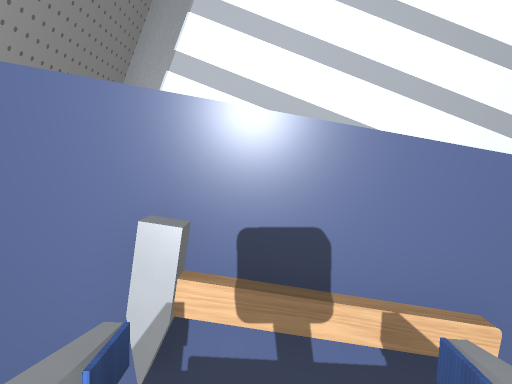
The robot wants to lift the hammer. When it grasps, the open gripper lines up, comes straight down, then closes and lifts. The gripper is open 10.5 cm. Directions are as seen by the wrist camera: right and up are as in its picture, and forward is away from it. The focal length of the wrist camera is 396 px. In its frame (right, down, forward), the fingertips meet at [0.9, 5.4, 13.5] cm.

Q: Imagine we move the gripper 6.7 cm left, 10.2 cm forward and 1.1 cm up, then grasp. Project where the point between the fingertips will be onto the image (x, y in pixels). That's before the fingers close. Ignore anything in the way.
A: [159, 264]

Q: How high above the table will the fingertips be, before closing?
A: 3.1 cm

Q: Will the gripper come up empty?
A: Yes
